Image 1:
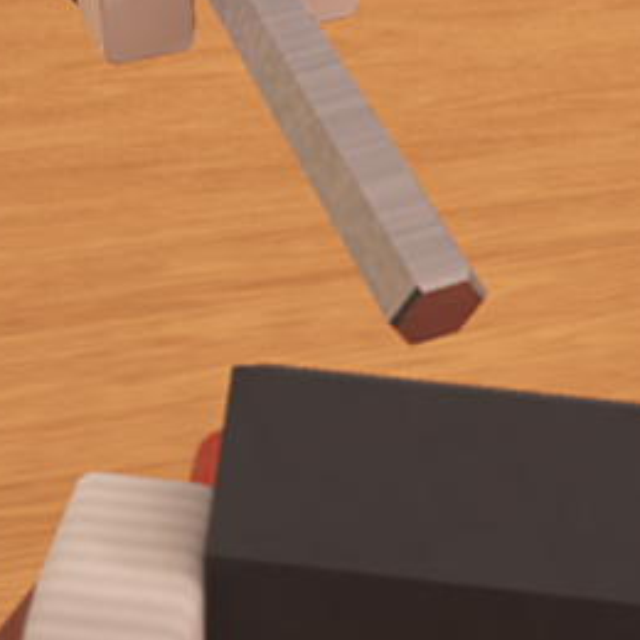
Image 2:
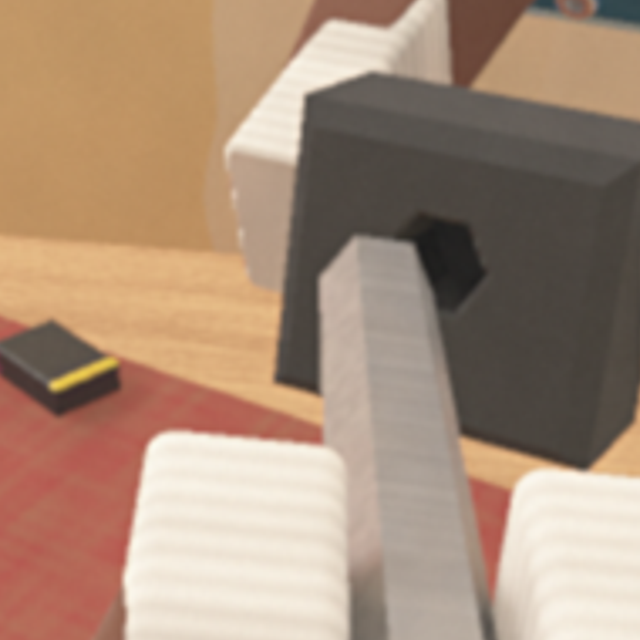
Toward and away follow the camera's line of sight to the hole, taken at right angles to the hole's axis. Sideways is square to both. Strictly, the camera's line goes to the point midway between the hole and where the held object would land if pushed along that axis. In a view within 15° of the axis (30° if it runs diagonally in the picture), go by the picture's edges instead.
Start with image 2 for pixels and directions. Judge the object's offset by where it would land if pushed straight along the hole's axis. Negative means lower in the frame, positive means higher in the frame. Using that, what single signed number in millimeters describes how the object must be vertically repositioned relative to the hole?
-1.1 mm
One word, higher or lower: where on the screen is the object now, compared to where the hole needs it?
higher
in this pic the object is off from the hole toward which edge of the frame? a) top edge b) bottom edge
a
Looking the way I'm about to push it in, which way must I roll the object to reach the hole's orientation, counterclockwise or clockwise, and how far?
Counterclockwise, 2.8°.
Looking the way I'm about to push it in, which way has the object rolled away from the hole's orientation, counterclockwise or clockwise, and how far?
Clockwise, 2.8°.
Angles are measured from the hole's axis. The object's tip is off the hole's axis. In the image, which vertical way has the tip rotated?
Up
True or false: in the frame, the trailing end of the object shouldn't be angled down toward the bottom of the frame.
True
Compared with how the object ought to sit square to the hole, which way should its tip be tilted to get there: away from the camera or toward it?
Toward it
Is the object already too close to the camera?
Yes
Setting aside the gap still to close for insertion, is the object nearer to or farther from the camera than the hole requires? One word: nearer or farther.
nearer
